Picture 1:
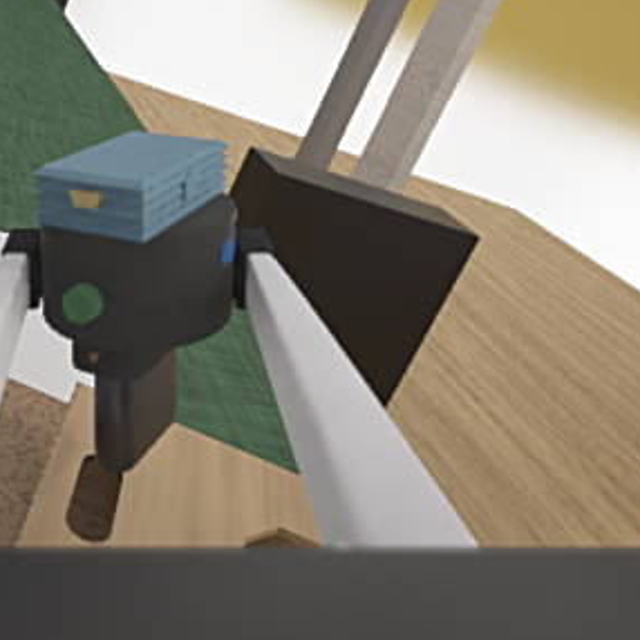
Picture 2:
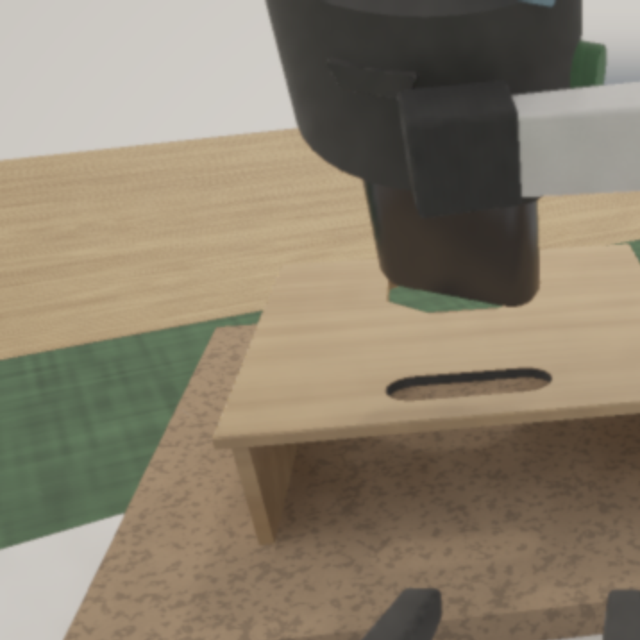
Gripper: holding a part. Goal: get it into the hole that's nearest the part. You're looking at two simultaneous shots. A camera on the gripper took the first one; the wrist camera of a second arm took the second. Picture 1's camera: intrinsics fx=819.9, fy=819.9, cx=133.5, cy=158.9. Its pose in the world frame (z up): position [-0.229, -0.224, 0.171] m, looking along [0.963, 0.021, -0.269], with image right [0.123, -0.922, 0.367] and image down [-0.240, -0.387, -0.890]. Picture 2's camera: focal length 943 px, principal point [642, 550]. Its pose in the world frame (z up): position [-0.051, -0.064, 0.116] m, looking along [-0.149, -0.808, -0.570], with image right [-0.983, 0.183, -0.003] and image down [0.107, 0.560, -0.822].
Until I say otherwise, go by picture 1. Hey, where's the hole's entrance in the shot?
[95, 495]
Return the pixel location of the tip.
[137, 439]
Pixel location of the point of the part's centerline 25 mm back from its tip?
[137, 347]
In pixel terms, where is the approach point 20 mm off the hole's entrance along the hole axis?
[124, 432]
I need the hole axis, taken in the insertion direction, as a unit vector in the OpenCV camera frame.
[-0.37, 0.89, 0.27]
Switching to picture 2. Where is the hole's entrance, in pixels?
[469, 383]
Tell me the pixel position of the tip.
[460, 280]
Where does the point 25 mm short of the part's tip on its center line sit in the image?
[447, 165]
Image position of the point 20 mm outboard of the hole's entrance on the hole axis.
[458, 287]
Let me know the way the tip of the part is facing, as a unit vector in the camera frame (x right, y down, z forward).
[-0.07, 0.56, 0.83]
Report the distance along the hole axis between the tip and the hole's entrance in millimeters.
20 mm
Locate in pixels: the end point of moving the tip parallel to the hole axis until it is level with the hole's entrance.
[471, 376]
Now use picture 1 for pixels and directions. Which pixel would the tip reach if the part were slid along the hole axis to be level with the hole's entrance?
[108, 501]
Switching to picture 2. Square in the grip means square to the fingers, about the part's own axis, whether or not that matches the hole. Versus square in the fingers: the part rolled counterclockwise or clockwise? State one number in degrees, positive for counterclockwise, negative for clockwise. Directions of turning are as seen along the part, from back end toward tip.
-28
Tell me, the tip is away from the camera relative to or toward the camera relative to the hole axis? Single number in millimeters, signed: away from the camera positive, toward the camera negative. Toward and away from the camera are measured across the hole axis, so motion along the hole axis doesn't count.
4
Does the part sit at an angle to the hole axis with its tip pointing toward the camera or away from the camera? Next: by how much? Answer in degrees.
away, 22°
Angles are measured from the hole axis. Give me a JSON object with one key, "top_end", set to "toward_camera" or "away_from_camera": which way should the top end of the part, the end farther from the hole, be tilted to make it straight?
{"top_end": "away_from_camera"}
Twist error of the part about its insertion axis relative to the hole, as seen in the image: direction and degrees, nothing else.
clockwise 21°
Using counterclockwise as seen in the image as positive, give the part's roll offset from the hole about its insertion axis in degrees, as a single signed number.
-21
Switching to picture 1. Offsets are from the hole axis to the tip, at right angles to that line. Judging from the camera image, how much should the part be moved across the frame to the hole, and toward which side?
4 mm toward the left
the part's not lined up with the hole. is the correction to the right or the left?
to the left
